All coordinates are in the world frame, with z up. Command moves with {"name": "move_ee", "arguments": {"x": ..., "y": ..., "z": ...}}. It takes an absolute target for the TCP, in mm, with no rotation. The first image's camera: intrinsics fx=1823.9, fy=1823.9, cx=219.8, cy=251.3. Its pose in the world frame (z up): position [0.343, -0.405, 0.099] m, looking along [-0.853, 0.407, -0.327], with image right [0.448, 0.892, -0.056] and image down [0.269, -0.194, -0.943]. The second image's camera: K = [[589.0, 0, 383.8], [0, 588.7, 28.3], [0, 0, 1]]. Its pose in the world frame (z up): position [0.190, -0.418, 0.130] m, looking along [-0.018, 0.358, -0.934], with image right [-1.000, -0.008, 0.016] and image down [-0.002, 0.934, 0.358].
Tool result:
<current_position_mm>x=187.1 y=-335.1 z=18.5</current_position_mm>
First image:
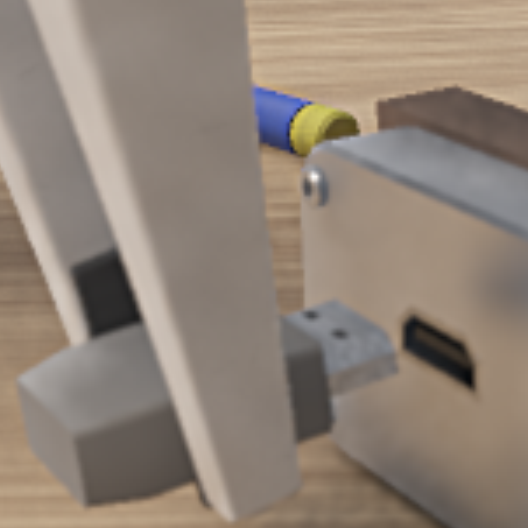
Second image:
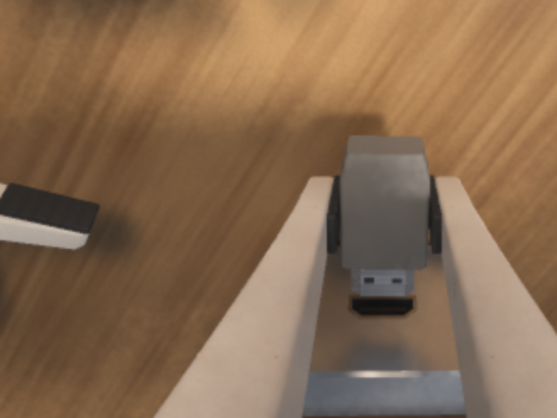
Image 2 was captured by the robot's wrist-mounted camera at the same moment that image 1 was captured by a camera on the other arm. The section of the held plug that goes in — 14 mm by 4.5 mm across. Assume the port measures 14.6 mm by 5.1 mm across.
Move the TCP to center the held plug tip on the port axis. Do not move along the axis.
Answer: {"name": "move_ee", "arguments": {"x": 186.9, "y": -335.1, "z": 14.2}}
